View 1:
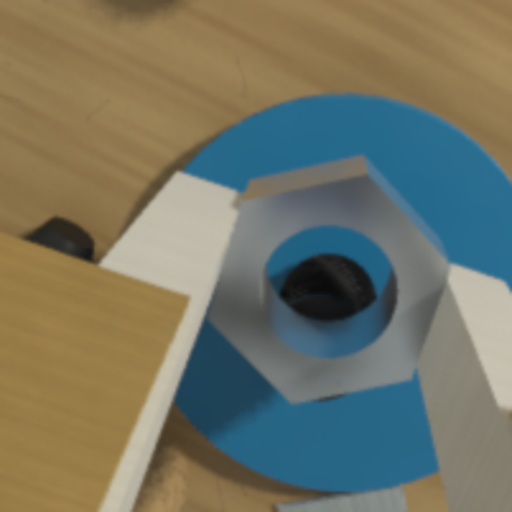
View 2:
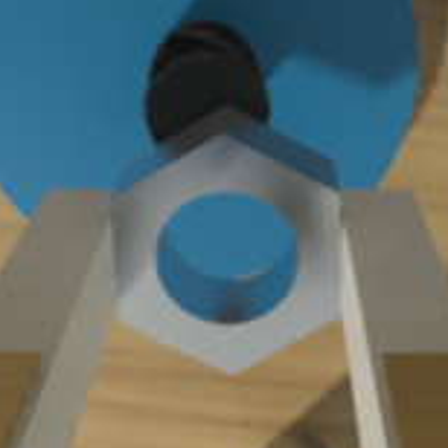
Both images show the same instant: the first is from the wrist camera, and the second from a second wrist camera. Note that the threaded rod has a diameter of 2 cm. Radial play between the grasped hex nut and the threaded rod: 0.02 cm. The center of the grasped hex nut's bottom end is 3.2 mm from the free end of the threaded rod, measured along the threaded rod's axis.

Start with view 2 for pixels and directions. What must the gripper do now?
Tilt the grasped hex nut's rear end 4° to the right, pivoting on its leading end. Move the grasped hex nut 2.2 mm to the left and 16.4 mm nearer to the camera. Then guide it straight on.
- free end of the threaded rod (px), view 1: [317, 350]
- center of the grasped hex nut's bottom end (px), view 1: [328, 261]
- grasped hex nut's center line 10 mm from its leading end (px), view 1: [328, 279]
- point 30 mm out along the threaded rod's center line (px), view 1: [301, 420]
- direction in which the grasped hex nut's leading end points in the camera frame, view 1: [0.00, -0.29, 0.96]
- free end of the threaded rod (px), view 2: [207, 114]
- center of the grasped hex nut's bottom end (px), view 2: [230, 219]
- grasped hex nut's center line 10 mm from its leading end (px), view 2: [228, 242]
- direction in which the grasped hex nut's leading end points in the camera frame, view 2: [0.00, -0.33, 0.94]
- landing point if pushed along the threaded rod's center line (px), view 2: [230, 212]
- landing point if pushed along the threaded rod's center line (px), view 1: [329, 257]
